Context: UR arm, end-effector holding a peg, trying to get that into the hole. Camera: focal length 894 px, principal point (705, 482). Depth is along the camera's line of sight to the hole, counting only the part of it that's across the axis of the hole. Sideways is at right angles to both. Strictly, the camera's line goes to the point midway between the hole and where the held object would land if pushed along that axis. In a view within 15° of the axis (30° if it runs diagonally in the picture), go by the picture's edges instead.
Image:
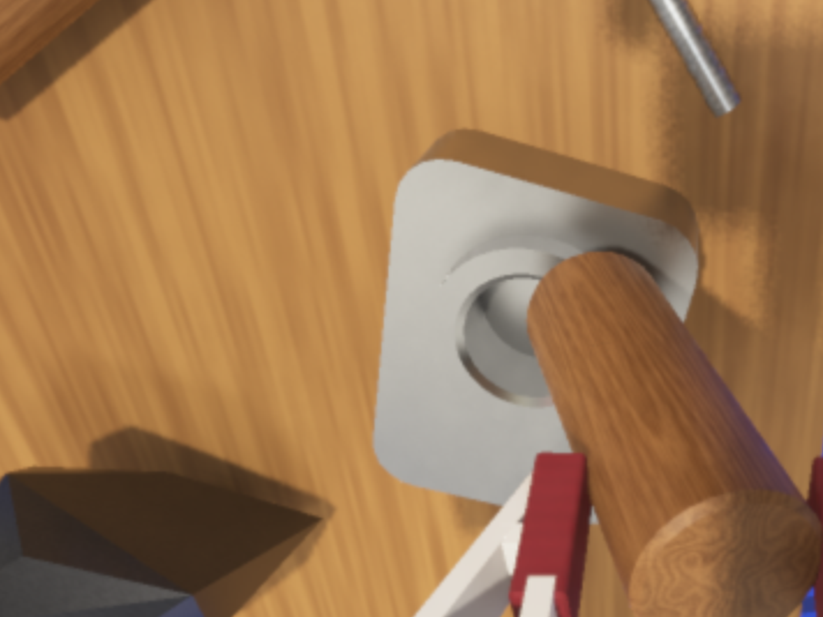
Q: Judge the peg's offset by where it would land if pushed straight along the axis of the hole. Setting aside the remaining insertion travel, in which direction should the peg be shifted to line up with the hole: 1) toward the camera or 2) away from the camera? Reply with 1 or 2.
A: 2
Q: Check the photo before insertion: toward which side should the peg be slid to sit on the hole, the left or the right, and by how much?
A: The left, 10.0 mm
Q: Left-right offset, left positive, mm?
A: -10.0 mm
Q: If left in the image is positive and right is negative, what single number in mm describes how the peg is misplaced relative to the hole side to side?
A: -10.0 mm
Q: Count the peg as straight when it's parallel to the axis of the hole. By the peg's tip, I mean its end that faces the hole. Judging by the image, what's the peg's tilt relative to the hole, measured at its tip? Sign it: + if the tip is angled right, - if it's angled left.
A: -17.7°
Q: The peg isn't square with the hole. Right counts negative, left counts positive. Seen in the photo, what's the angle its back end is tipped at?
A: -17.7°
